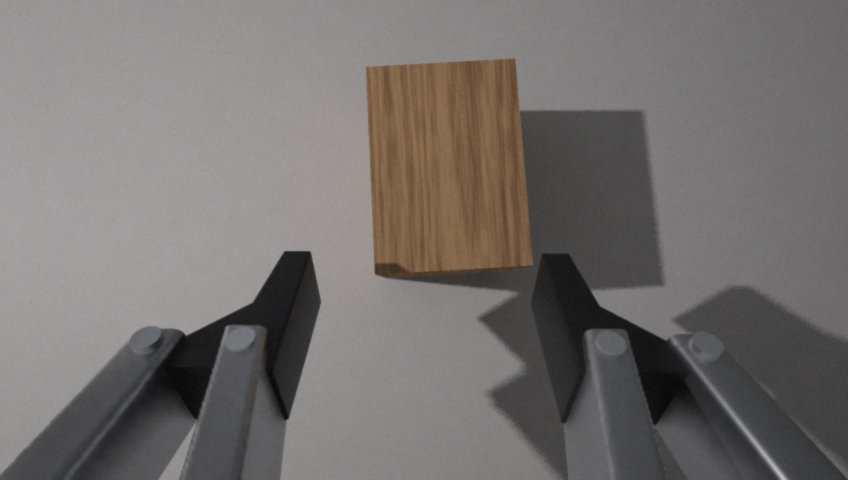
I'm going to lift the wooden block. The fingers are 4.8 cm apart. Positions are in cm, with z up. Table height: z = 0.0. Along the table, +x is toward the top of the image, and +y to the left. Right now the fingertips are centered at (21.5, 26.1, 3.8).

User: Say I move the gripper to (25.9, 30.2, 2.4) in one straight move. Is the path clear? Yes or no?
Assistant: No

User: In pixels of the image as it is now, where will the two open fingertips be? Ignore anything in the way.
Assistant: (181, 112) and (362, 114)

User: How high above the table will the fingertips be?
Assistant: 2.4 cm
